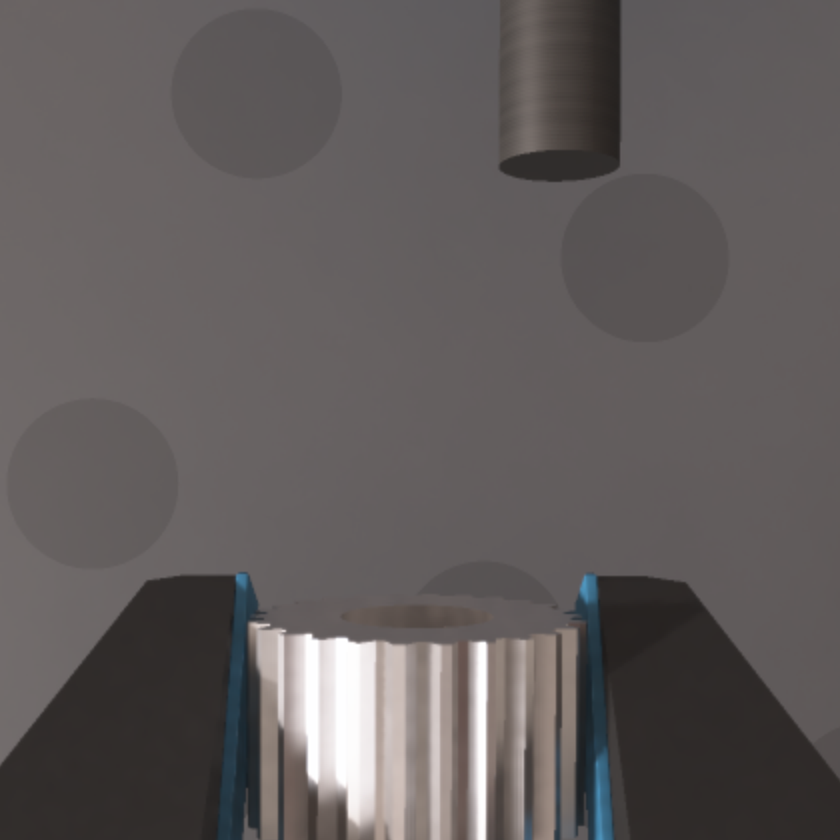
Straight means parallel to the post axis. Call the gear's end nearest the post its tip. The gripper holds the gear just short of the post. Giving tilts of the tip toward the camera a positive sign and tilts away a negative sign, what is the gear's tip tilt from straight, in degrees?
+2°

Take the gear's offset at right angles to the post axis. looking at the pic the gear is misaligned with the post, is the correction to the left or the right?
to the right

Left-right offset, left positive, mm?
11.8 mm

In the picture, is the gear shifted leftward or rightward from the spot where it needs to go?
It's shifted leftward.

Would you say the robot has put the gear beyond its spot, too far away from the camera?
No

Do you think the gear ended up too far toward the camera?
Yes

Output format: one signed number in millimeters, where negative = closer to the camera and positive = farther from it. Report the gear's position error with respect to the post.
-15.2
